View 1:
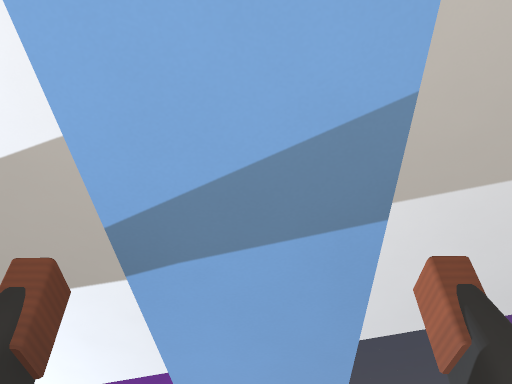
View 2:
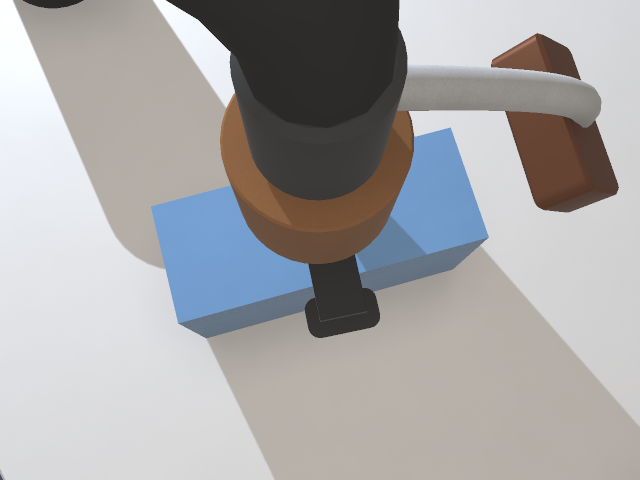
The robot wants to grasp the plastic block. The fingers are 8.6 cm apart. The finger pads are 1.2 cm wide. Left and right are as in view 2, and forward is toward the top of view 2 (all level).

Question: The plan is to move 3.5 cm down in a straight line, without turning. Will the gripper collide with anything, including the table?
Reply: No.
